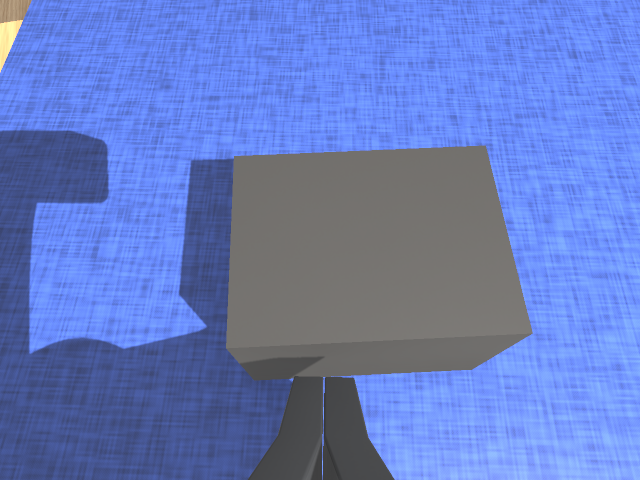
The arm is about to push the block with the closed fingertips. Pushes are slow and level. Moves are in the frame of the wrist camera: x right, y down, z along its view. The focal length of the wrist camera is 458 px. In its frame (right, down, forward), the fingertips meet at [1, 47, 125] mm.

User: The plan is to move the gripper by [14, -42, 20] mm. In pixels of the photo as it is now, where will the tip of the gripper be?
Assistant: [367, 256]

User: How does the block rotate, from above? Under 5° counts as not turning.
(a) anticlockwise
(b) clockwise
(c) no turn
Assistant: c

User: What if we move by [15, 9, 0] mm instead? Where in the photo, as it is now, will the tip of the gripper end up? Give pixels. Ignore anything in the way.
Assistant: [376, 445]

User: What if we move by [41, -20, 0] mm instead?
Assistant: [473, 338]
